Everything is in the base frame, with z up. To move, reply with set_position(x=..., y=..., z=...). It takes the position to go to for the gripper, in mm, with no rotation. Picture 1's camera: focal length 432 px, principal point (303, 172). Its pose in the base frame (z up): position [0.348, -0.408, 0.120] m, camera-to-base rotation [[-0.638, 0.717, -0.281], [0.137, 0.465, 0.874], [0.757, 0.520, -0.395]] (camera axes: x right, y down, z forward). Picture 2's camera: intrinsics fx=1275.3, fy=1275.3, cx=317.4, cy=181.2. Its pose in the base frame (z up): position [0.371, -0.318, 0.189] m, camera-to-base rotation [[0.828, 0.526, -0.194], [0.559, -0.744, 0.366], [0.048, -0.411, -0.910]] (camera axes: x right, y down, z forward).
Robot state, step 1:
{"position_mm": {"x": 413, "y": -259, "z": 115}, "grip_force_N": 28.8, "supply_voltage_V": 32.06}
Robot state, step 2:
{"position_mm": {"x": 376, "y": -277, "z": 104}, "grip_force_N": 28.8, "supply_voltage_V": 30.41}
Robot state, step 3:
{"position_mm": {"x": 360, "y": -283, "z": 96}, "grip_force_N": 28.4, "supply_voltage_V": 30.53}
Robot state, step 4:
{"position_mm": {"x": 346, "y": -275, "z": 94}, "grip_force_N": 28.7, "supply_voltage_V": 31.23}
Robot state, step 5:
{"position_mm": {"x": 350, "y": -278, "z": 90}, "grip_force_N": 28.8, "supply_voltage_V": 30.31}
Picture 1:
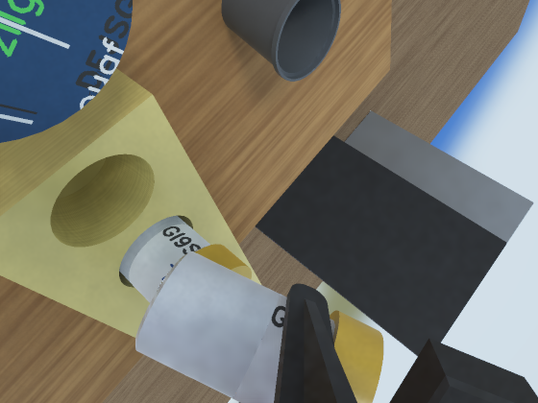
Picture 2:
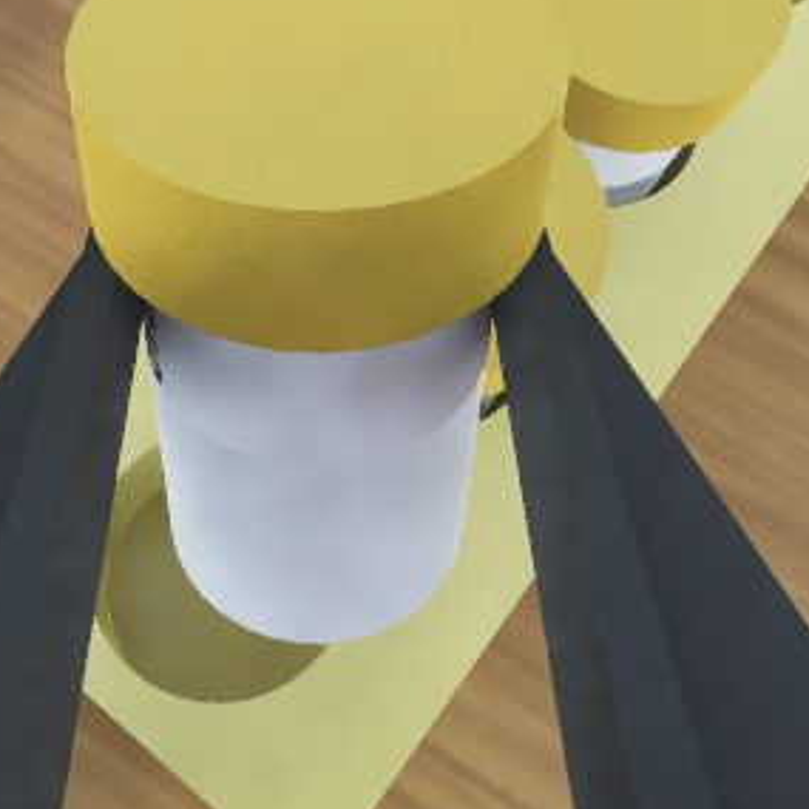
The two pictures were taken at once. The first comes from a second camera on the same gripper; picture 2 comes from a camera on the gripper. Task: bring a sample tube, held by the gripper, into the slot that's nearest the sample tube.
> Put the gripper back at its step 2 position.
set_position(x=376, y=-277, z=104)
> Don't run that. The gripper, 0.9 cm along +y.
set_position(x=350, y=-269, z=90)
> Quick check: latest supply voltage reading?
30.31 V
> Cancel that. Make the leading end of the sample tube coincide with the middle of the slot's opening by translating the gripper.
set_position(x=342, y=-284, z=58)
